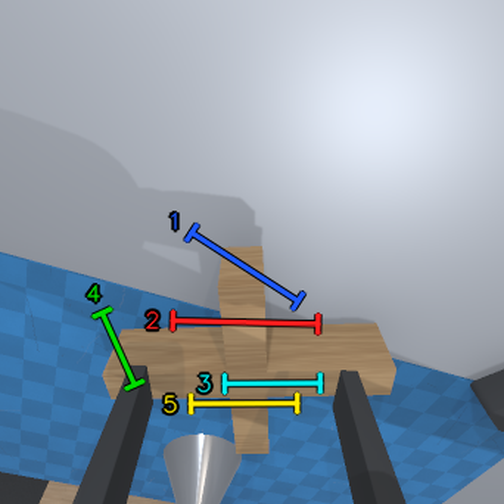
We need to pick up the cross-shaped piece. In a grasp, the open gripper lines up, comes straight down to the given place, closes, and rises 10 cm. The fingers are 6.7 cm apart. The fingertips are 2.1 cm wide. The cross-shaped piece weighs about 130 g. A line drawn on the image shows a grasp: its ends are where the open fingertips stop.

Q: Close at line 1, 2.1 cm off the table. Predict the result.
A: It slips out as the fingers close.
